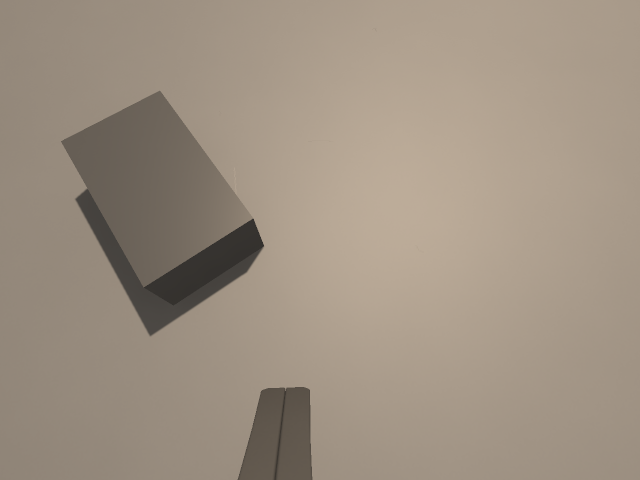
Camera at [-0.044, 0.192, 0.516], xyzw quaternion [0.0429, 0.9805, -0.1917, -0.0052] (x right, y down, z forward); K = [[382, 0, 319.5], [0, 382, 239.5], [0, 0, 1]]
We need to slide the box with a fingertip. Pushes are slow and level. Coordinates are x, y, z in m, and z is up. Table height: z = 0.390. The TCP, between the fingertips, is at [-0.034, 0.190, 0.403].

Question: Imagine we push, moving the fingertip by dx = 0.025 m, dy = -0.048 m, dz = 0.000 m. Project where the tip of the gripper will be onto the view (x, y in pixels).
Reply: [200, 239]

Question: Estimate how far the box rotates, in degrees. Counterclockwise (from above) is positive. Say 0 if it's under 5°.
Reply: 0

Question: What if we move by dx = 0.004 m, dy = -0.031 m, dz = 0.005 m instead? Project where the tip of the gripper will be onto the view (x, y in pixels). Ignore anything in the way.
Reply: [265, 279]

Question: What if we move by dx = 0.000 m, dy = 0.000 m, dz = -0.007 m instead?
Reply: [288, 393]

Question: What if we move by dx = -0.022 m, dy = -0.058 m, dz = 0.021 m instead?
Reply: [347, 165]

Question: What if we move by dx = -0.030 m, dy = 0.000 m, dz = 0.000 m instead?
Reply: [395, 382]
